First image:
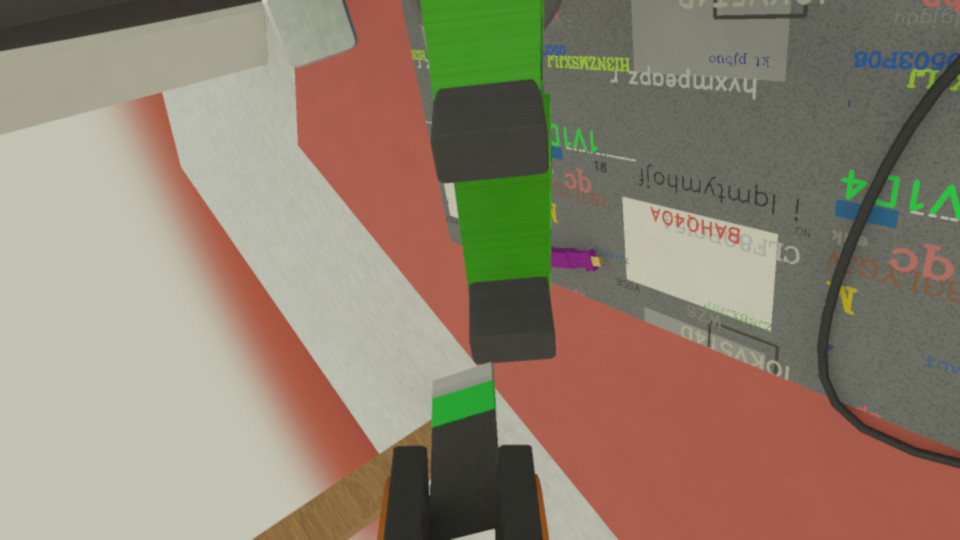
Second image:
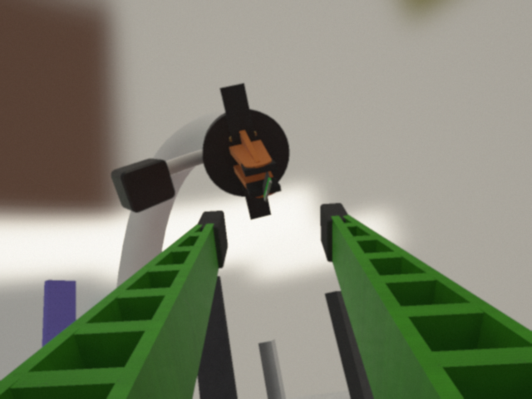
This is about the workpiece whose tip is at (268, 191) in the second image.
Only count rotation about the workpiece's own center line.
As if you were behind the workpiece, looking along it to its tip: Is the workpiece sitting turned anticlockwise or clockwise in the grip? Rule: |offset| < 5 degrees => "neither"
anticlockwise
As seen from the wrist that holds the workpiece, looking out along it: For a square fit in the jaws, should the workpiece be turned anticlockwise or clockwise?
clockwise
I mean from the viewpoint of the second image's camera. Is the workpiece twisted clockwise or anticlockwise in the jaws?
clockwise
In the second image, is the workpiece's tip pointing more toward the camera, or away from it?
toward
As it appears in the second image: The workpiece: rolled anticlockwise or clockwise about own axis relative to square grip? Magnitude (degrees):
25 degrees clockwise
